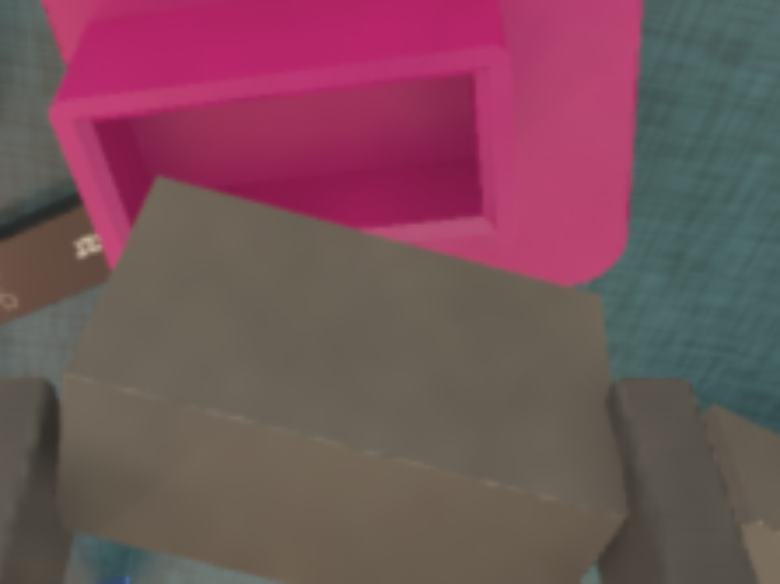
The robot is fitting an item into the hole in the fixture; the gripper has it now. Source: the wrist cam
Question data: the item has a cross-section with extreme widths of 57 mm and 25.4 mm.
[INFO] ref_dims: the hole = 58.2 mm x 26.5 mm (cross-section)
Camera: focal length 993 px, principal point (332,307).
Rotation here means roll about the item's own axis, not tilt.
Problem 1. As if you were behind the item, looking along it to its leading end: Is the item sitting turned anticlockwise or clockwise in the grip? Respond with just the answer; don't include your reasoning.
Clockwise
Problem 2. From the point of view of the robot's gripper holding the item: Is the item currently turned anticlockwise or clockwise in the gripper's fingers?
Clockwise
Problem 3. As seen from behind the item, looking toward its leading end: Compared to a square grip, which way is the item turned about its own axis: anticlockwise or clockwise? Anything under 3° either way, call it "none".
Clockwise
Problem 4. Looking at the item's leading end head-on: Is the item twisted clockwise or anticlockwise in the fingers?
Anticlockwise
